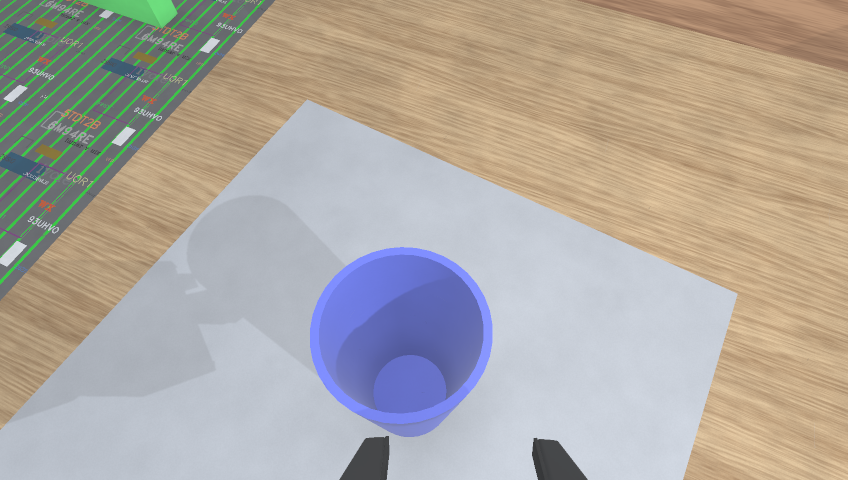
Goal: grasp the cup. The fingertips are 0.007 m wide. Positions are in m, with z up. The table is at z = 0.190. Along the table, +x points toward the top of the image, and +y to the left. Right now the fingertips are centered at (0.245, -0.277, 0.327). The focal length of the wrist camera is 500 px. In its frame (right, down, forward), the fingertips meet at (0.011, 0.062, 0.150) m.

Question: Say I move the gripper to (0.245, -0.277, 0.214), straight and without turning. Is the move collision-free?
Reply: Yes
